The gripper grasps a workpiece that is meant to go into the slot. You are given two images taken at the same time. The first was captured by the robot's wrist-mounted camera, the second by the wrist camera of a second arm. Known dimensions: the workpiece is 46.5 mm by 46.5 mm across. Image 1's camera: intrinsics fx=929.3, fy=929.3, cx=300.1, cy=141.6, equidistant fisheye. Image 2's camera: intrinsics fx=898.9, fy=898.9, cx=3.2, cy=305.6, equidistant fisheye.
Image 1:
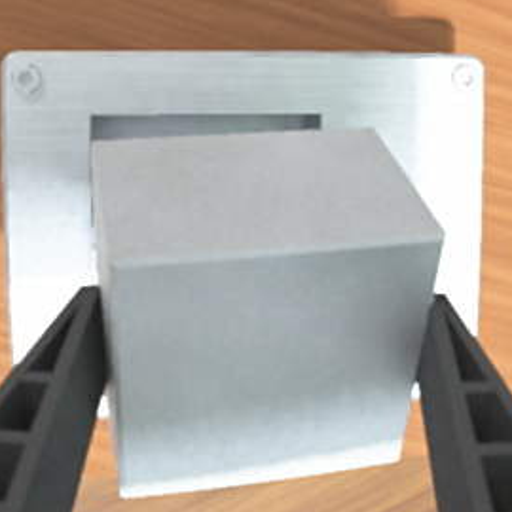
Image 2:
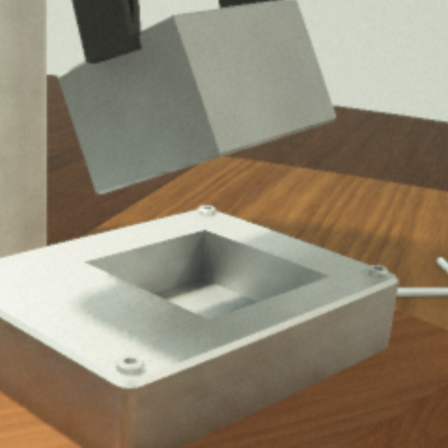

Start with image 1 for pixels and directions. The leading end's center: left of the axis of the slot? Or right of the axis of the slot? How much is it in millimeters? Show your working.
Leading end at (228, 250), slot at (207, 229)
Gap along the axis ≈ 31.2 mm
Pushed straight in, it lands at (209, 222)
Its miss has a component of 1.7 px right
Scale that way ≈ 4.82 px/mm
Offset = 1.7 / 4.82 = 0.4 mm
So: right, 0.4 mm
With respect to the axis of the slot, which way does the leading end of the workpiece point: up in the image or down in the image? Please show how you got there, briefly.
Leading end at (228, 250)
30 mm back along its center line: (269, 364)
If it were straight, that would be at (255, 289)
The difference has a component of 81.3 px down in the image
At about 6.61 px/mm, that's 81.3 / 6.61 = 12.3 mm
Its rear end leans asin(12.3 / 30) = 24° that way, so its leading end points up in the image
So: up
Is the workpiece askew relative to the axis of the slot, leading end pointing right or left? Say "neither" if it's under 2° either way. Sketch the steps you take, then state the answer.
Leading end at (228, 250)
30 mm back along its center line: (269, 364)
If it were straight, that would be at (255, 289)
The difference has a component of 16.2 px right
At about 6.82 px/mm, that's 16.2 / 6.82 = 2.4 mm
Its rear end leans asin(2.4 / 30) = 5° that way, so its leading end points left
So: left
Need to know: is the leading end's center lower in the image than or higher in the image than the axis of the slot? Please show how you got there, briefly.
Leading end at (228, 250), slot at (207, 229)
Gap along the axis ≈ 31.2 mm
Pushed straight in, it lands at (209, 222)
Its miss has a component of 7.3 px up in the image
Scale that way ≈ 4.78 px/mm
Offset = 7.3 / 4.78 = 1.5 mm
So: higher
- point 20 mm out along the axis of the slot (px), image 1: (219, 247)
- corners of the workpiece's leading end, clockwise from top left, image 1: (95, 142), (366, 129), (337, 336), (103, 359)
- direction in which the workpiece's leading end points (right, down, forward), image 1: [-0.26, -0.47, 0.84]
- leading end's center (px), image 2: (217, 157)
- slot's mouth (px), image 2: (207, 268)
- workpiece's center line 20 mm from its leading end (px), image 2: (193, 83)
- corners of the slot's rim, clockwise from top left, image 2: (82, 261), (204, 229), (330, 276), (209, 319)
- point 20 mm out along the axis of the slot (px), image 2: (211, 197)
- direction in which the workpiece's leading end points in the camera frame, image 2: [0.31, 0.95, 0.09]
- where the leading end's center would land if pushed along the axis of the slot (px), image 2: (210, 270)
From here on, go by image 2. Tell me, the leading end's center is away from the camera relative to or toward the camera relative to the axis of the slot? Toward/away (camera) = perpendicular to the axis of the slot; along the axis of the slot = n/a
toward
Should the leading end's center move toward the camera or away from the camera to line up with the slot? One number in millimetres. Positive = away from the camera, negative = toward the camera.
1.3
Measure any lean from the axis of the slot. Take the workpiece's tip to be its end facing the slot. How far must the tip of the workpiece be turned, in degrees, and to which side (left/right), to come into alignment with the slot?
21 degrees, left
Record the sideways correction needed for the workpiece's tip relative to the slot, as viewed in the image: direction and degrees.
Left, 21°
